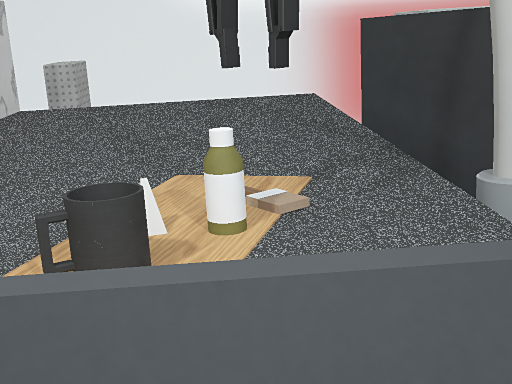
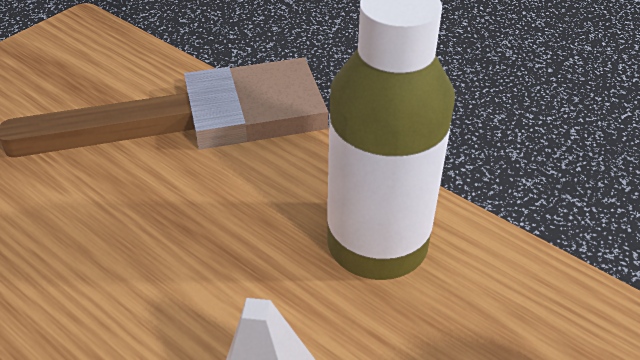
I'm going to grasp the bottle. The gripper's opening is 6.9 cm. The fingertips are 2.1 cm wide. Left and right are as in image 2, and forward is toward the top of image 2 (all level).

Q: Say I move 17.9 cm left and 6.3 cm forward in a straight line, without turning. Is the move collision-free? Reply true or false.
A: true
